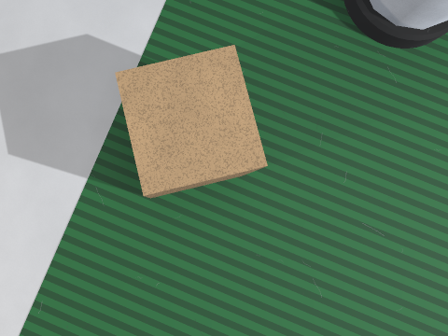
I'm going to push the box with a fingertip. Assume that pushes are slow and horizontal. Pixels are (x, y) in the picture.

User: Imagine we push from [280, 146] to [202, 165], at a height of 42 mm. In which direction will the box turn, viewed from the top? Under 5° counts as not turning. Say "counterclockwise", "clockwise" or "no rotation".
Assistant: clockwise

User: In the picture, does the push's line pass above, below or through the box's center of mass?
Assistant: Below it

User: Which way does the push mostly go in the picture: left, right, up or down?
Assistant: left
